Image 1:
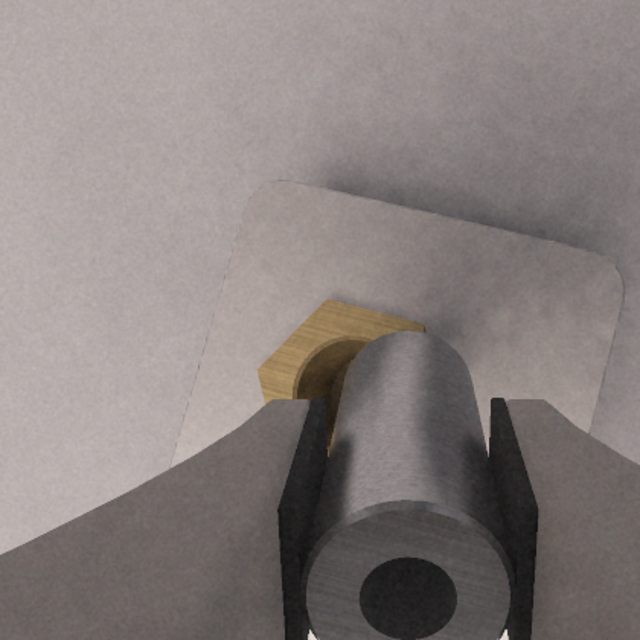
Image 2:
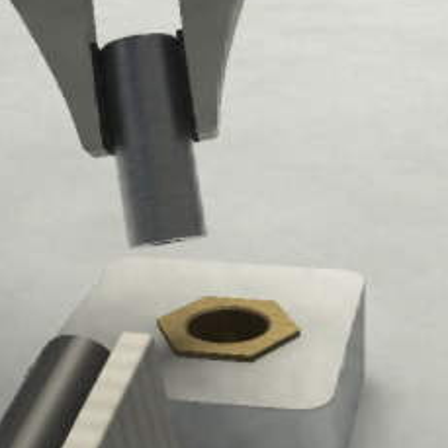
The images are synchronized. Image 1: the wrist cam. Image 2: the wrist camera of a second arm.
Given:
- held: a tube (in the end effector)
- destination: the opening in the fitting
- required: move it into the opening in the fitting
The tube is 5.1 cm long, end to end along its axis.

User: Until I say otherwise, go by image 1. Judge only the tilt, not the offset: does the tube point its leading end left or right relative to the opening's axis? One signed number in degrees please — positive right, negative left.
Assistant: -7.3

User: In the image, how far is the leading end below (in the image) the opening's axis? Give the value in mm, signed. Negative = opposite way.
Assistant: 0.2

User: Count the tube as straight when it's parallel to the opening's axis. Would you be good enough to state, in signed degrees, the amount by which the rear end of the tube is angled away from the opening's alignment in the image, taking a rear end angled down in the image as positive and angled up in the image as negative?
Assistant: +24.0°
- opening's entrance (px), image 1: [350, 395]
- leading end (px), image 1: [408, 392]
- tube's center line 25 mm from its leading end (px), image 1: [408, 468]
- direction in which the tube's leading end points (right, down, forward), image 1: [0.00, -0.31, 0.95]
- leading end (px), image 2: [168, 242]
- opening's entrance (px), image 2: [227, 324]
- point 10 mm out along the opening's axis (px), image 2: [226, 288]
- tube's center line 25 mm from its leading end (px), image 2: [152, 142]
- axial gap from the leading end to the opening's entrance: 22.9 mm
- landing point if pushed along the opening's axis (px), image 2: [173, 326]
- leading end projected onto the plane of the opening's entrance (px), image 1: [425, 396]

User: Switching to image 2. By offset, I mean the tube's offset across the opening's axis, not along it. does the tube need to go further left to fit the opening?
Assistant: no

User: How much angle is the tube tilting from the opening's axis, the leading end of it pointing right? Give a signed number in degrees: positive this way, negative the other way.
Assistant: 7.4

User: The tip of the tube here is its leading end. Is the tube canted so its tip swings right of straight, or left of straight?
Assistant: Right
